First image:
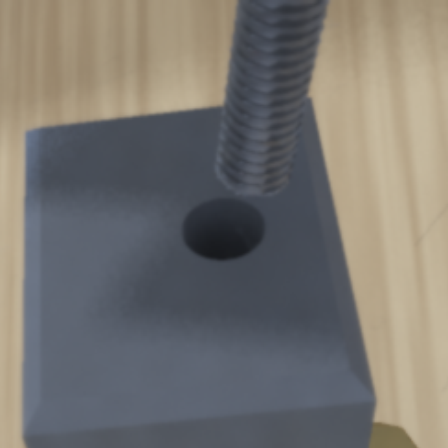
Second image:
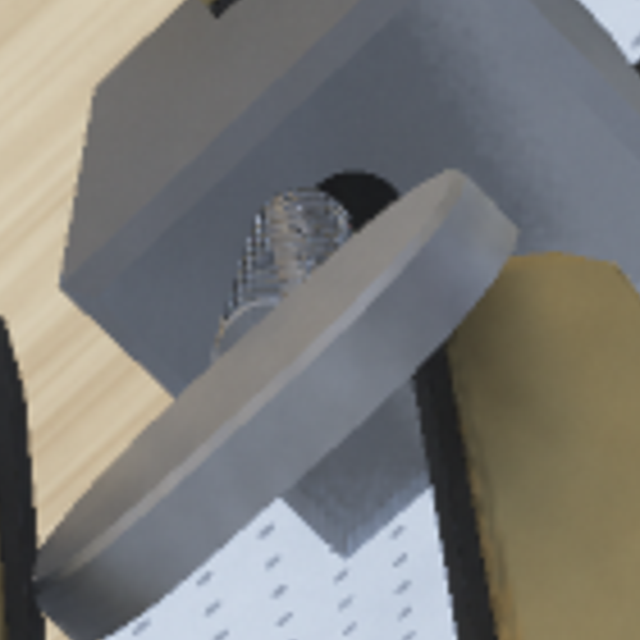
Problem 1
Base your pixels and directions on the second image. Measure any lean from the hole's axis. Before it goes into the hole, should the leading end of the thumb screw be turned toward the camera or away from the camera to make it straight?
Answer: toward

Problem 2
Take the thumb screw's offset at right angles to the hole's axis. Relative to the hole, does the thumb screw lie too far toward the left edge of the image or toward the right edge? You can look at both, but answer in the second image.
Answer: It lies too far toward the left edge.

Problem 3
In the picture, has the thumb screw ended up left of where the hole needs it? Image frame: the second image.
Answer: Yes

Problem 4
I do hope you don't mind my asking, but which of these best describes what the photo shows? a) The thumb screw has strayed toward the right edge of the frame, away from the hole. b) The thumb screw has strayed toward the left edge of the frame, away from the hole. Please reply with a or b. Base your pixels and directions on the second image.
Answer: b

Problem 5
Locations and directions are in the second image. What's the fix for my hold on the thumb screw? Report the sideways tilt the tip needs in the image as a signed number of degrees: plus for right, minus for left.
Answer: -3°

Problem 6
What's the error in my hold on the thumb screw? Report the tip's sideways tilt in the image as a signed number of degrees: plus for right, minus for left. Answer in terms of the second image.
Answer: 3°

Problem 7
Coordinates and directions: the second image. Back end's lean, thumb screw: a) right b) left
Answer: b

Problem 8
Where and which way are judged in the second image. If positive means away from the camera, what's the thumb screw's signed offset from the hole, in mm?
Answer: -1 mm

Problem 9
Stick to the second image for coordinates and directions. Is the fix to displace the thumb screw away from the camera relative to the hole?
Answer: Yes
